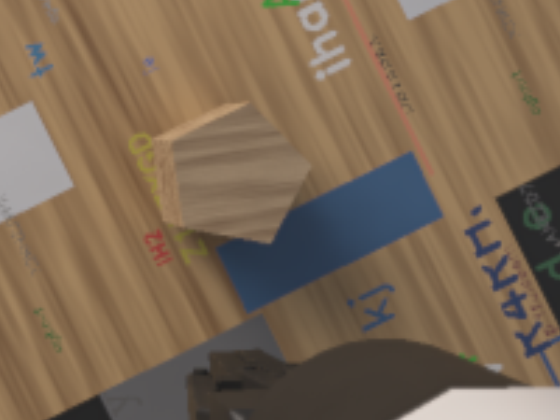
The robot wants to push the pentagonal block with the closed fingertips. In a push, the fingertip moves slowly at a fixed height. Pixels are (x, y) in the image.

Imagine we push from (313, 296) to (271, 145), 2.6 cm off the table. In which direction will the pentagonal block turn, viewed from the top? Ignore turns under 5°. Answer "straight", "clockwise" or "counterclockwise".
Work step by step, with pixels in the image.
In the image, it goes mostly up.
The center of mass is at (224, 174).
The push's line passes right of the center of mass.
Pushing up, right of the center of mass, turns it counterclockwise.
Answer: counterclockwise
